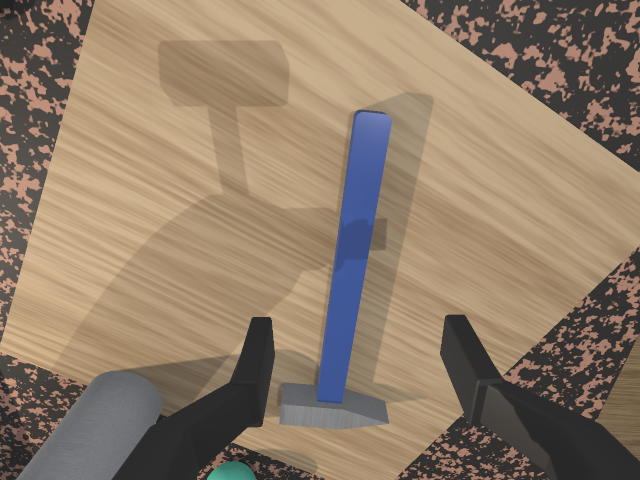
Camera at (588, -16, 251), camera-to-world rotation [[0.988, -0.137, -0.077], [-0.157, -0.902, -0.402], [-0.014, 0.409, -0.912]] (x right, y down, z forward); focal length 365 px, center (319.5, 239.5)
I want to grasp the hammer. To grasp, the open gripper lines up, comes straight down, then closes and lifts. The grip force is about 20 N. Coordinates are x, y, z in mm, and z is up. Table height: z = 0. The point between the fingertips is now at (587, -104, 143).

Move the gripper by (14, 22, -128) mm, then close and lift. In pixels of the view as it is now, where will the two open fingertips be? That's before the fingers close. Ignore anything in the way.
(312, 182) and (406, 180)

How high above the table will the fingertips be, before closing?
14 mm

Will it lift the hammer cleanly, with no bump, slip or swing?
No.
